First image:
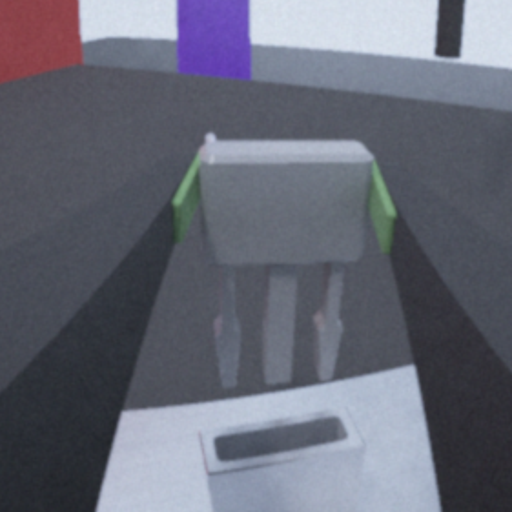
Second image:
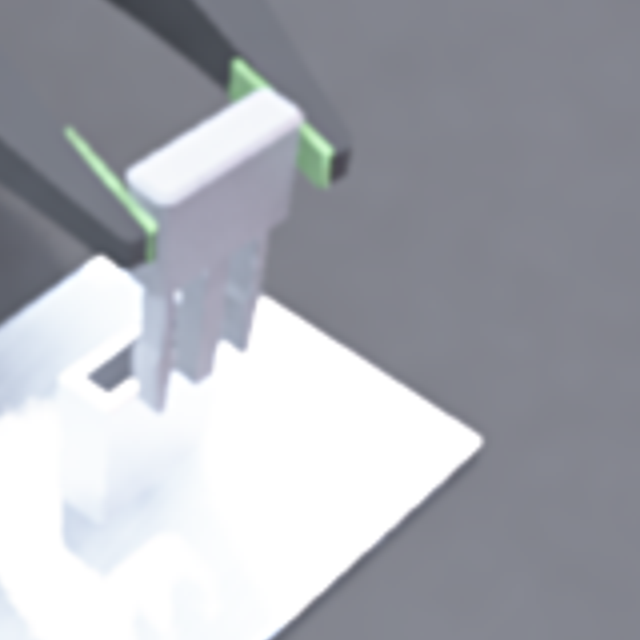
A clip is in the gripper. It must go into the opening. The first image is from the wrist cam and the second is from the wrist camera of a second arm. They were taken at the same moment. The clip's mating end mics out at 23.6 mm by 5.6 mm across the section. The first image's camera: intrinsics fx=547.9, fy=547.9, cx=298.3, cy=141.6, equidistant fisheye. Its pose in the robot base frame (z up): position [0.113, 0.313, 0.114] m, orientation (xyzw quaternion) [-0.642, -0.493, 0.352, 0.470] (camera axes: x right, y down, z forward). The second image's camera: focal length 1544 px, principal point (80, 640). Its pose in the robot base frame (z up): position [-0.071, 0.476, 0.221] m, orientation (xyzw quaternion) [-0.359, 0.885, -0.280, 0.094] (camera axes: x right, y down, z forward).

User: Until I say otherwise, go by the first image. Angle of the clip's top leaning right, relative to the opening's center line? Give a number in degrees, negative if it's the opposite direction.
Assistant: 3
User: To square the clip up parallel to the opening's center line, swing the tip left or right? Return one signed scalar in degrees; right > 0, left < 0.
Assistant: 3
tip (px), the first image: (276, 375)
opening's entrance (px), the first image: (280, 439)
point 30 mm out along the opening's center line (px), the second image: (157, 208)
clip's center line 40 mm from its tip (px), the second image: (213, 180)
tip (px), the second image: (193, 373)
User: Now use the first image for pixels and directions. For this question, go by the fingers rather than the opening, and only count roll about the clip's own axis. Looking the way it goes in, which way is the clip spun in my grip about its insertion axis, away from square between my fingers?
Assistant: Counterclockwise
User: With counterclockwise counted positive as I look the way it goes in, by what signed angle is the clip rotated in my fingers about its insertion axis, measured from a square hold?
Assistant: 10°
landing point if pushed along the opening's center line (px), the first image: (276, 393)
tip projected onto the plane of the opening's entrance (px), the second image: (190, 395)
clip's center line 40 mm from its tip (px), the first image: (285, 188)
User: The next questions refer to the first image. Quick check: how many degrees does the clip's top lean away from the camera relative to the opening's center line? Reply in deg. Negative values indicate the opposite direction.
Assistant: 1
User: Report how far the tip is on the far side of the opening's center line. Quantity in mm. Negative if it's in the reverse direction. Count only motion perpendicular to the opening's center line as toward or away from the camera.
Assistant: 12.7
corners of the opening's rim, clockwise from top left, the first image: (211, 436), (338, 414), (350, 438), (217, 463)
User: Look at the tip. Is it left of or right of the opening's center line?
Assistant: left
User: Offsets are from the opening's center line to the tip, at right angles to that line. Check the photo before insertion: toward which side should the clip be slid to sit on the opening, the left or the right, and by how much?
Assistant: The right, 0.7 mm
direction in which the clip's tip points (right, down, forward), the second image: [-0.01, 0.53, 0.85]
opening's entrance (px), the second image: (143, 349)
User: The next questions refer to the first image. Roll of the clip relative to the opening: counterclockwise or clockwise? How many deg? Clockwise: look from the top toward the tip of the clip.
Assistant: clockwise, 5 degrees
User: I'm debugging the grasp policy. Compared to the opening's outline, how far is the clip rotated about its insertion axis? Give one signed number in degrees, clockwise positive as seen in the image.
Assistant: 5°
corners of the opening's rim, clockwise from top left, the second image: (78, 376), (177, 303), (206, 323), (108, 398)
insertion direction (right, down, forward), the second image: [-0.03, 0.56, 0.83]
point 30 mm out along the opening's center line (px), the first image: (279, 311)
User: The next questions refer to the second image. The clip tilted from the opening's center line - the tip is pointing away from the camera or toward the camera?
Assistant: away
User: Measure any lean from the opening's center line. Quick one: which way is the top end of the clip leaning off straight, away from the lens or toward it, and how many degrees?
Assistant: Toward the lens, 2°
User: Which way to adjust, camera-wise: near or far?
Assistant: Far.
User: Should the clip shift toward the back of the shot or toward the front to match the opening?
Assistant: Toward the back
